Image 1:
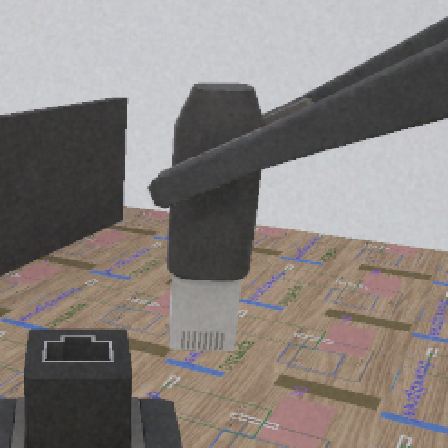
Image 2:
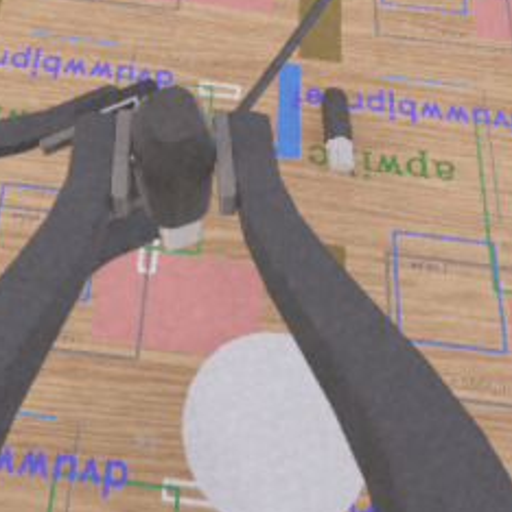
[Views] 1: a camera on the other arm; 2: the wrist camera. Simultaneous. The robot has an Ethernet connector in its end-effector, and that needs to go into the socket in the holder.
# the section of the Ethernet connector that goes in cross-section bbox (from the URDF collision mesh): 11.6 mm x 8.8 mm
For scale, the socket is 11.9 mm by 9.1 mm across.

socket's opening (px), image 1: (77, 351)
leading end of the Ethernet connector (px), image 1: (200, 342)
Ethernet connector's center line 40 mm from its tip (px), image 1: (220, 123)
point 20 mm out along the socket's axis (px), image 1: (77, 252)
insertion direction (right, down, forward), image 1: [0.00, 0.89, 0.46]
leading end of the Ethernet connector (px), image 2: (173, 219)
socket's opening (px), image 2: (130, 128)
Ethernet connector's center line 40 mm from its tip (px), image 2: (172, 129)
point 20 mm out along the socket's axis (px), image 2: (126, 82)
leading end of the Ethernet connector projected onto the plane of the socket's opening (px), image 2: (173, 223)
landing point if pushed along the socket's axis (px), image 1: (199, 353)

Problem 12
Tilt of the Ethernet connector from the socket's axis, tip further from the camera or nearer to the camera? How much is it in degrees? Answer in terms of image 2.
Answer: 0.0 degrees

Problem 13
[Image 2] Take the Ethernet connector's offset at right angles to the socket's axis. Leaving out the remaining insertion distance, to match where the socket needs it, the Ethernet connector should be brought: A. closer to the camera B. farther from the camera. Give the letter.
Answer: B

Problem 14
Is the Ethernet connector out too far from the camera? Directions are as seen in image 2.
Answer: No

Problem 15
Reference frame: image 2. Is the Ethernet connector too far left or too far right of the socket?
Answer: right

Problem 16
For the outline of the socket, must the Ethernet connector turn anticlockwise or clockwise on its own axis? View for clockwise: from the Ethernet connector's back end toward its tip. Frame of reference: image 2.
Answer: anticlockwise

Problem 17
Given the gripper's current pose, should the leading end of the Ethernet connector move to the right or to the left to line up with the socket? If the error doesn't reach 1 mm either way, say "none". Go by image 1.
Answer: left

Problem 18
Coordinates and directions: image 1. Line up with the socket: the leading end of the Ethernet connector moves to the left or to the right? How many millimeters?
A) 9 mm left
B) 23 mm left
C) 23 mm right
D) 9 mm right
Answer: B
